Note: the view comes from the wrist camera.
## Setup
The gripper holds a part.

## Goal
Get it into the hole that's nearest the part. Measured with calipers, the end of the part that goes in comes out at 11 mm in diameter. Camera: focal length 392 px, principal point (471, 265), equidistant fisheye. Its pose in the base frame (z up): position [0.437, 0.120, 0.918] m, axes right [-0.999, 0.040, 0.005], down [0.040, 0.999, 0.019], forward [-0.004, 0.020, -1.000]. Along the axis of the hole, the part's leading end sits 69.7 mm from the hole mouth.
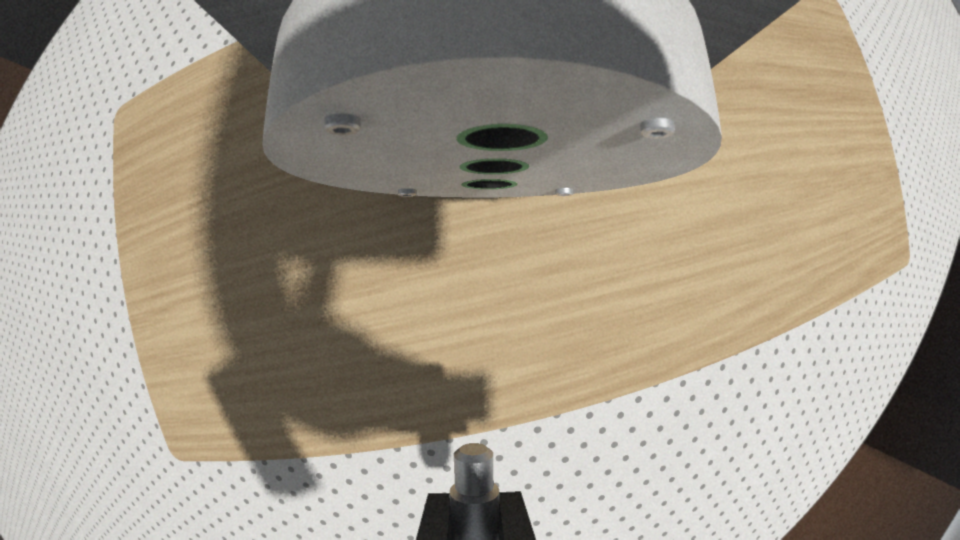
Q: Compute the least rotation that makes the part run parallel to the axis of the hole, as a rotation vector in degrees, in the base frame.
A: [-1, 0, -1]

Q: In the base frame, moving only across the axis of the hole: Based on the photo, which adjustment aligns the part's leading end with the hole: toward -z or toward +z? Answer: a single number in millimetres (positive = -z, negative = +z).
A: -2.3

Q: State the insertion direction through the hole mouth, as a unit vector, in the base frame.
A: [-0.03, -1.00, 0.00]

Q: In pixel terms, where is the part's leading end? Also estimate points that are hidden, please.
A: (473, 448)

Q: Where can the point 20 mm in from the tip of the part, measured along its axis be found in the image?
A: (474, 506)

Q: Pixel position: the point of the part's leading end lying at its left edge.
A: (459, 448)

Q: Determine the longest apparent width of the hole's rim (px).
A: 46 px

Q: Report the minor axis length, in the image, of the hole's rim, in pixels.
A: 8 px

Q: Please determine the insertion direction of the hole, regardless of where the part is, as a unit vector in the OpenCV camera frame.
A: [-0.01, -1.00, -0.02]

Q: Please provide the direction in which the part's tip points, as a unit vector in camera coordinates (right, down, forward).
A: [-0.02, -1.00, -0.01]

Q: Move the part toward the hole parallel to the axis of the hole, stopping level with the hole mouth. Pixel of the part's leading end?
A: (471, 186)

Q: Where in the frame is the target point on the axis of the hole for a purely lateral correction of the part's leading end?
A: (490, 452)
